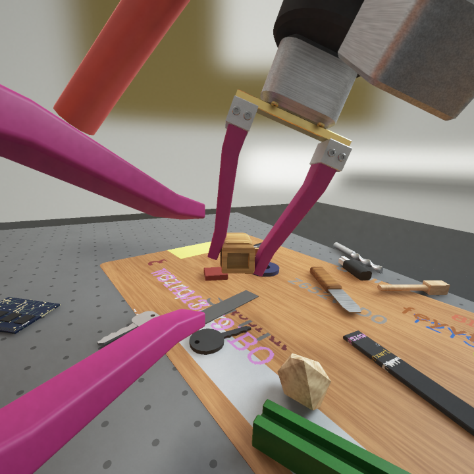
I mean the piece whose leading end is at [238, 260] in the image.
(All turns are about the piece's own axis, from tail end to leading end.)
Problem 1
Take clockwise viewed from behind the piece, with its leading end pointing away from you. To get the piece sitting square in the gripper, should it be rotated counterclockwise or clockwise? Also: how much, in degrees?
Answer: Counterclockwise, 20 degrees

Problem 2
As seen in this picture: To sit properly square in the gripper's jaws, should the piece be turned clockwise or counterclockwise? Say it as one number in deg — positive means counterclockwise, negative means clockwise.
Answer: -20
